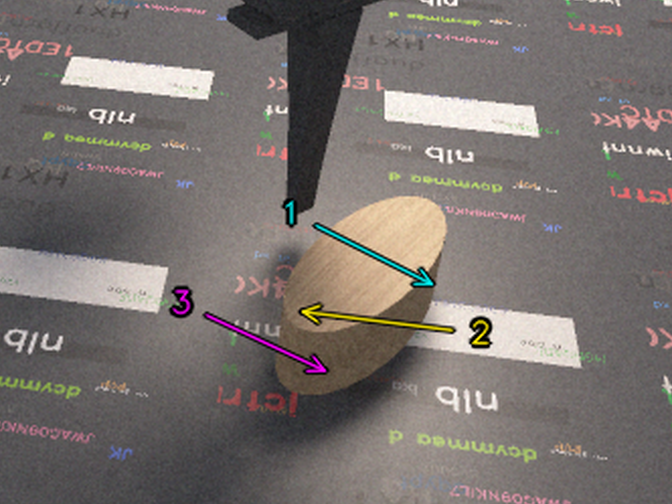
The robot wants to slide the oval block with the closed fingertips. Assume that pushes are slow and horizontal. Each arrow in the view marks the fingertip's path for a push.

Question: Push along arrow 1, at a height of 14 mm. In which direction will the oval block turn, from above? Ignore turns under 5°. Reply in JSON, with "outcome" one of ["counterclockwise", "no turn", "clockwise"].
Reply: {"outcome": "clockwise"}

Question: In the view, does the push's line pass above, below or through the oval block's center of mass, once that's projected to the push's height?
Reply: Above it

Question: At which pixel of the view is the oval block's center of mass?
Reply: (363, 290)

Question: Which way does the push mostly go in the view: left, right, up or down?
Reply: right
